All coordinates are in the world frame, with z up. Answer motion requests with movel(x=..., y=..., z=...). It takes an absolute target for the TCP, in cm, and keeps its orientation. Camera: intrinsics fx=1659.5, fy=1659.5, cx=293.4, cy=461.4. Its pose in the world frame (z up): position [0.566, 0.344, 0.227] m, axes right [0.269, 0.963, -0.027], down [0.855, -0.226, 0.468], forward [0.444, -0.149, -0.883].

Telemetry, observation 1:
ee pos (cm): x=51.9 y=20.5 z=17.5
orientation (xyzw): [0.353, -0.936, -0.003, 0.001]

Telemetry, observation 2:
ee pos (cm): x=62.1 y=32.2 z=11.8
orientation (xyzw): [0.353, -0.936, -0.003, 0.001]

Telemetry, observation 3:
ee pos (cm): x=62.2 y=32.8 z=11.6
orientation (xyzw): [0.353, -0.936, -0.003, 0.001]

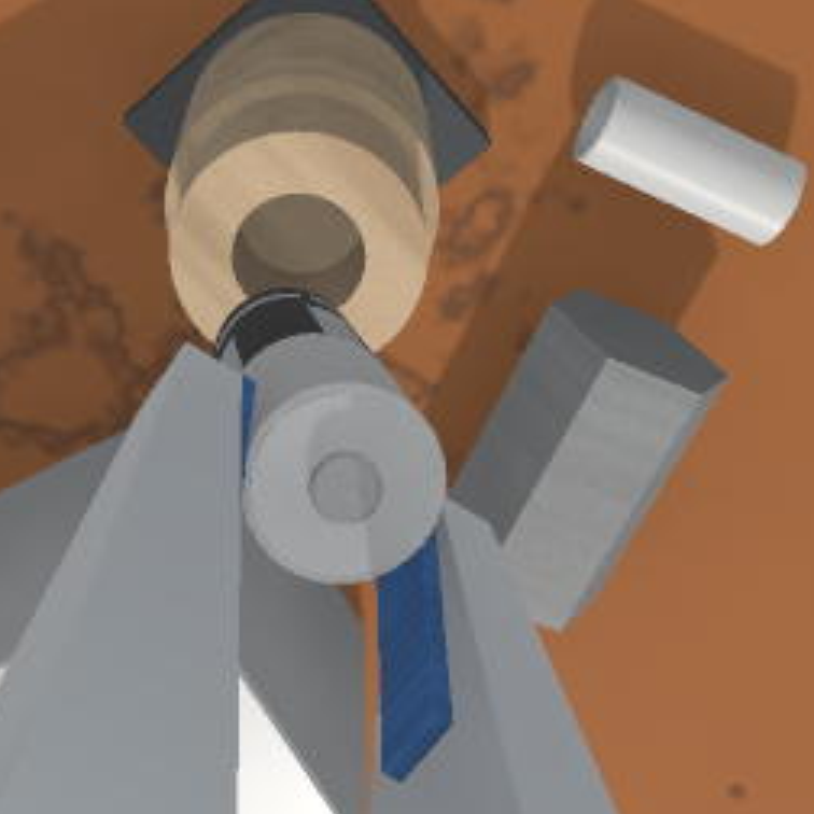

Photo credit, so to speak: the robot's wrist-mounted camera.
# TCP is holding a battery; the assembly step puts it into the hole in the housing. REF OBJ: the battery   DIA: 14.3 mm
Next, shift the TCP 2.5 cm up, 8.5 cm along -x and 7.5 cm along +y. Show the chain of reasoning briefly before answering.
Now at x=62.2 y=32.8 z=11.6
Move by x=-8.5 y=7.5 z=2.5
x: 62.2 - 8.5 = 53.7
y: 32.8 + 7.5 = 40.3
z: 11.6 + 2.5 = 14.1
So: movel(x=53.7, y=40.3, z=14.1)
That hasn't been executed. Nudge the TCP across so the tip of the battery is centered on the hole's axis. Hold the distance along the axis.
movel(x=62.2, y=32.9, z=11.6)
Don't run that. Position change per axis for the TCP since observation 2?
x=0.1 y=0.6 z=-0.2
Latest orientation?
[0.353, -0.936, -0.003, 0.001]
